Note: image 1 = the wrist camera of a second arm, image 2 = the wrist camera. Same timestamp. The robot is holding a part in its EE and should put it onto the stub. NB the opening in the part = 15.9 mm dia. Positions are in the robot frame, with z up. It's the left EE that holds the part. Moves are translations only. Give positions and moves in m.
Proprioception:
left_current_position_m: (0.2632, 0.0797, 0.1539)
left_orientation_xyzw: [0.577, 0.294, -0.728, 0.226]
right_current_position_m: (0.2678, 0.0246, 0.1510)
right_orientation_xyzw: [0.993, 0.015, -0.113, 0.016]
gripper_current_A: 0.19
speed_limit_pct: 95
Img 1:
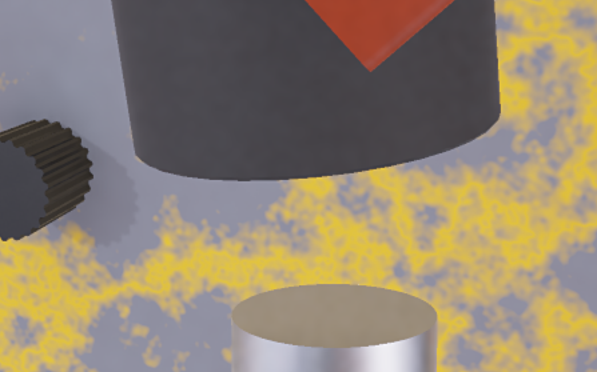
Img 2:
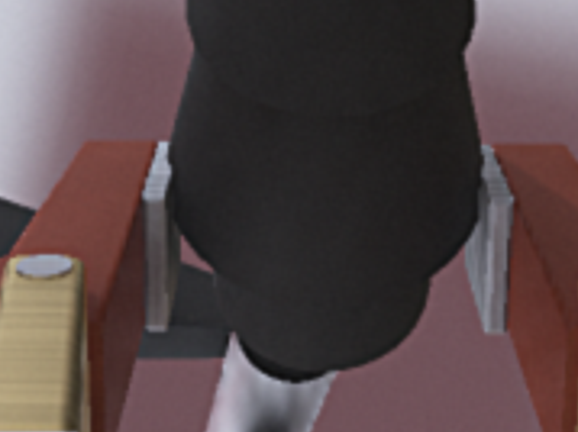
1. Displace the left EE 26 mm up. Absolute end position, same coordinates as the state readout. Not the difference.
(0.2632, 0.0797, 0.1799)
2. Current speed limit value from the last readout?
95%
